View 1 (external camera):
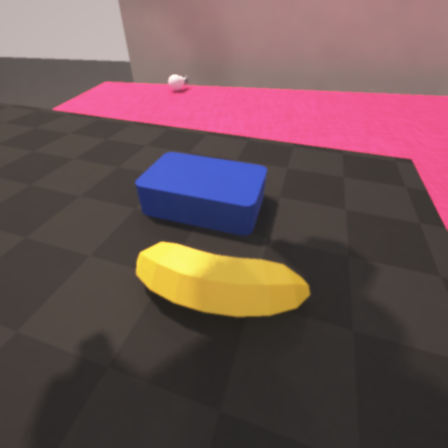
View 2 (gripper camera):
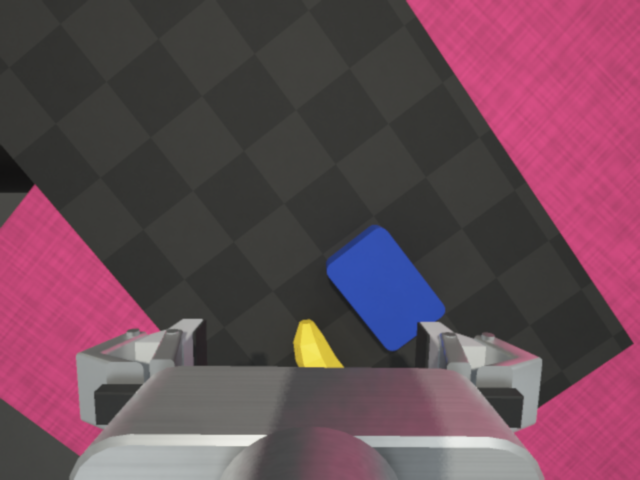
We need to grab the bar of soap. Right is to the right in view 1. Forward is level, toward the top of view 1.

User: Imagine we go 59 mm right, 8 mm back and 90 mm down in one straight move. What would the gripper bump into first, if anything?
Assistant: Nothing
